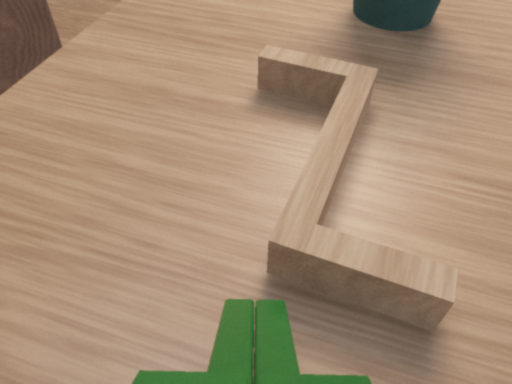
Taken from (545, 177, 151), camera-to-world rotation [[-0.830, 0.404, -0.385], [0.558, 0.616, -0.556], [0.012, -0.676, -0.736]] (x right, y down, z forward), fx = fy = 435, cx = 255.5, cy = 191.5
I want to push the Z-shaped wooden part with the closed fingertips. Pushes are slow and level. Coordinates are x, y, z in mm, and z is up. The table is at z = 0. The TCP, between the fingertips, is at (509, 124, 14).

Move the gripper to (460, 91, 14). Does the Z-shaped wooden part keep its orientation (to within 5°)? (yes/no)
yes
